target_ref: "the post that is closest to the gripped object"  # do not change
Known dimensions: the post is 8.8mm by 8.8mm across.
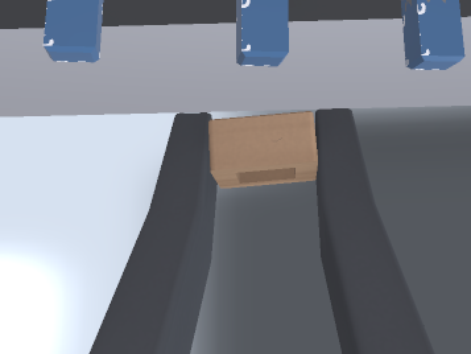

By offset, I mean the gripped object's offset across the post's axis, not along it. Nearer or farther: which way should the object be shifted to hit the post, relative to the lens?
Nearer

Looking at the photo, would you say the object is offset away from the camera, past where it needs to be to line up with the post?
Yes

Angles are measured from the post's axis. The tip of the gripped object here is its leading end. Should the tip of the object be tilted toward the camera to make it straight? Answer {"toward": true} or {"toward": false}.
{"toward": true}

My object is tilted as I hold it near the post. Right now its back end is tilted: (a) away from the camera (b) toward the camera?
b

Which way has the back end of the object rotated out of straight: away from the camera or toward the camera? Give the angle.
Toward the camera, 6°

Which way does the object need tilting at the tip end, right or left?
Right
